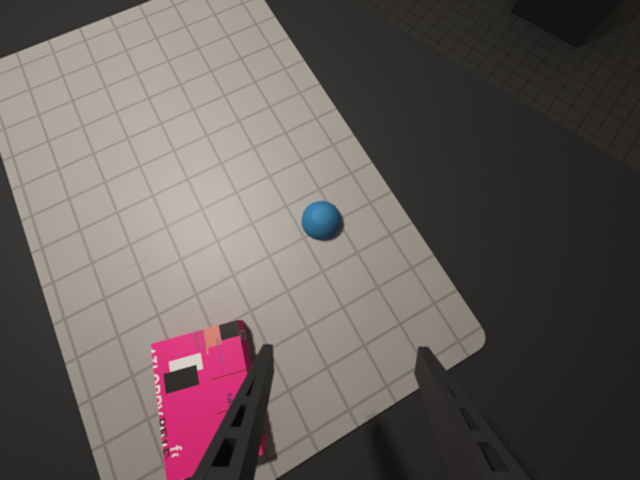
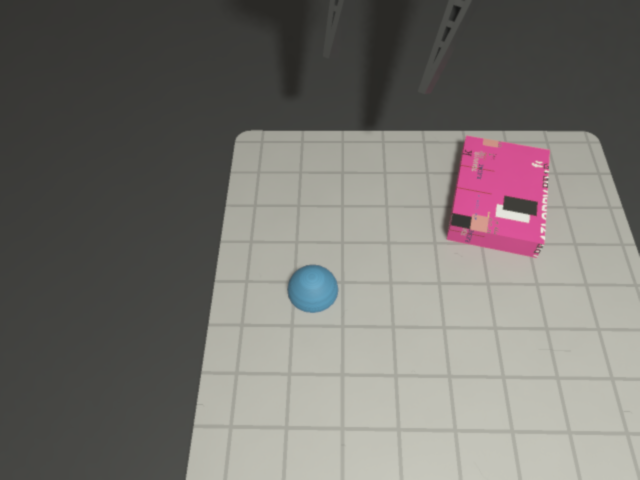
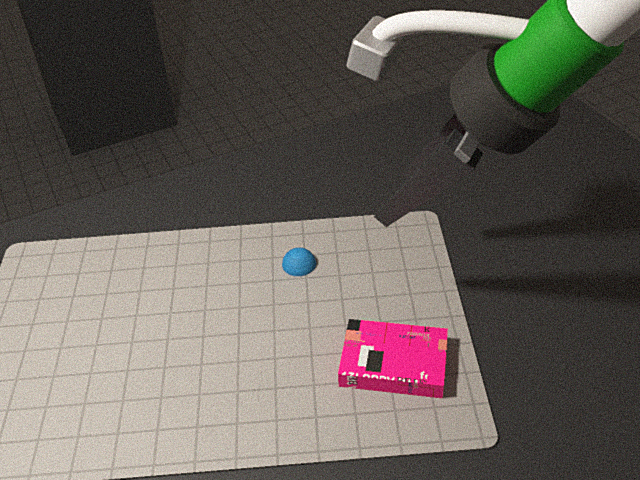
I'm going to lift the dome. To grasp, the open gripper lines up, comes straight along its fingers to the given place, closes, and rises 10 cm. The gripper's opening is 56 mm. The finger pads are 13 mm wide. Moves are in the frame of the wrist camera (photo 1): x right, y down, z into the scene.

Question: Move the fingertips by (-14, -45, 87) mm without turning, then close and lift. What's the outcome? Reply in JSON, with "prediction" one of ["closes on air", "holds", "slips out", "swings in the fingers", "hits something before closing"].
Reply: {"prediction": "closes on air"}

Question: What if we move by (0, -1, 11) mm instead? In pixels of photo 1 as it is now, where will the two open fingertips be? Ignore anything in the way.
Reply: (277, 344) and (407, 346)

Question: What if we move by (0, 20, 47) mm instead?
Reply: (286, 360) and (388, 361)
